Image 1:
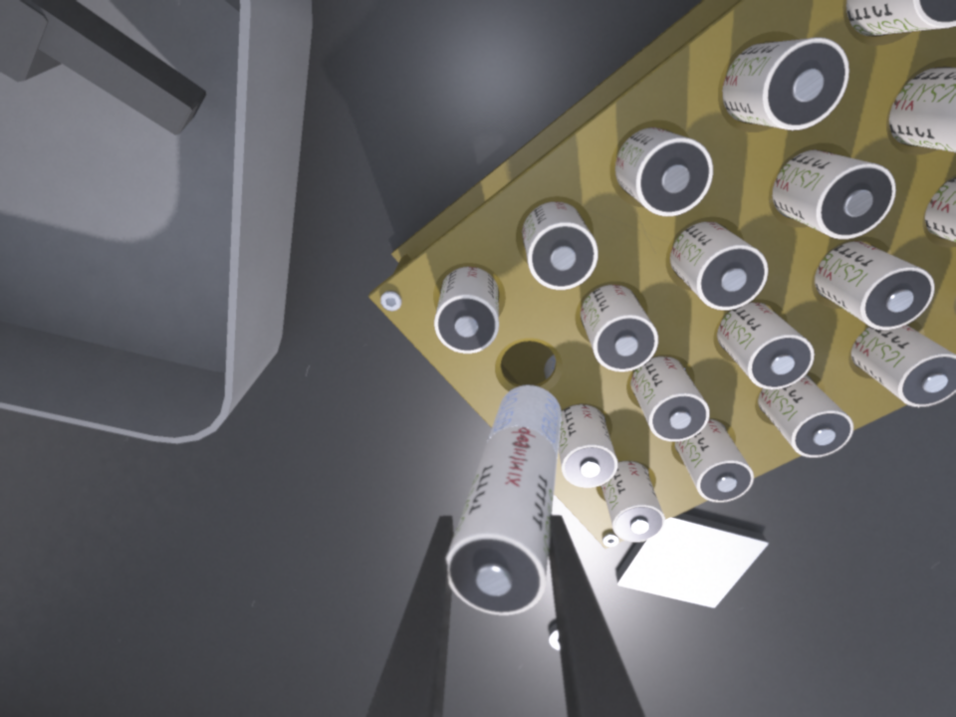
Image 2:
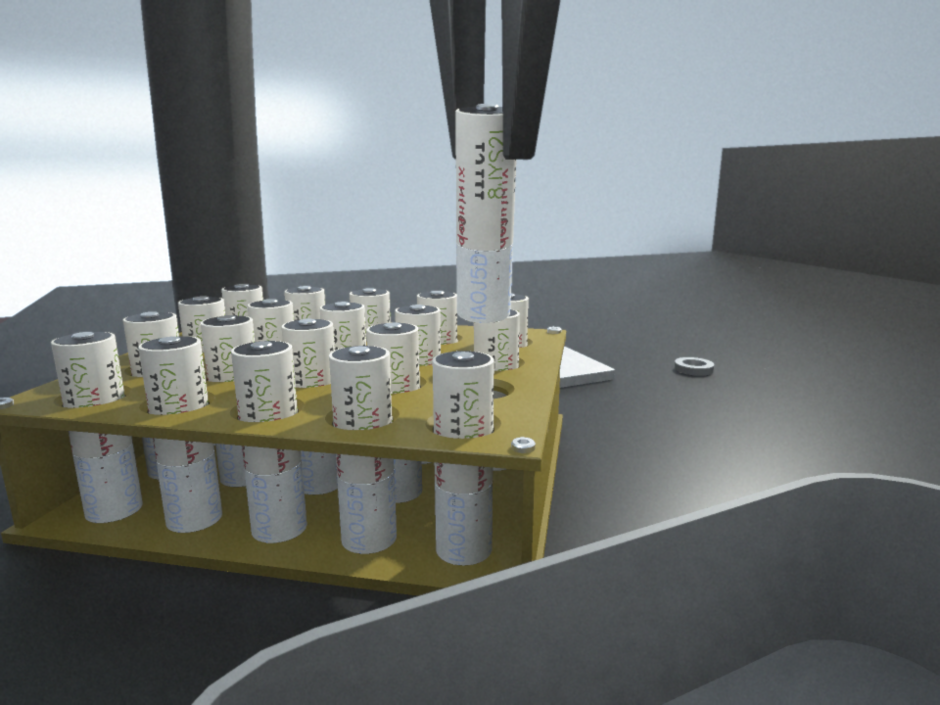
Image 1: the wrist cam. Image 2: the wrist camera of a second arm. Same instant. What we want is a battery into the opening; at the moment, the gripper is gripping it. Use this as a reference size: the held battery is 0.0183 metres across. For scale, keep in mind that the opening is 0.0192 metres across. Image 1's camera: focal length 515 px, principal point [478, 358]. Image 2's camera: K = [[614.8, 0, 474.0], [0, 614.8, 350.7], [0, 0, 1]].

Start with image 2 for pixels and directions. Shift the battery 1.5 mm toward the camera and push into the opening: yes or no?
No. That move goes the wrong way. Tilt the battery's back end 12 deg away from the camera, pivoting on its tip. Move the battery 1.5 mm away from the camera. Then slide it straight in.
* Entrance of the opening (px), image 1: [528, 368]
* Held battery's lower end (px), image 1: [529, 413]
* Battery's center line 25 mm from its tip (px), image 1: [520, 458]
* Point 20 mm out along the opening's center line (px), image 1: [532, 400]
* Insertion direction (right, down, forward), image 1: [0.02, -0.48, 0.88]
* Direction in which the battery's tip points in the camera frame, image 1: [0.19, -0.35, 0.92]
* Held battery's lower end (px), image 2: [483, 312]
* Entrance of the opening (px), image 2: [482, 388]
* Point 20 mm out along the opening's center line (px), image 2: [482, 333]
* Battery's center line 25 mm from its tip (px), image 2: [484, 241]
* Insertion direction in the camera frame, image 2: [0.00, 0.96, 0.28]
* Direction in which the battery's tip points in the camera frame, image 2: [-0.01, 0.88, 0.48]
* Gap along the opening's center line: 27.9 mm
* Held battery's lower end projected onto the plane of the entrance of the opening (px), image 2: [483, 389]
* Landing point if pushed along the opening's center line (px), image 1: [524, 366]
